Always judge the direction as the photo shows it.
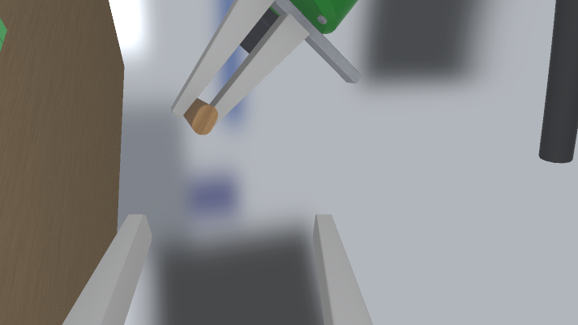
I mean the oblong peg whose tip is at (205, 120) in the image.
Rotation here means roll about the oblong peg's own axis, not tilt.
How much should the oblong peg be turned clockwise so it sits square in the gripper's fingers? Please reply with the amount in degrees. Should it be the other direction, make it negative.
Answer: 11

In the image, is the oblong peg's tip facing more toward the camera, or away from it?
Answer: toward
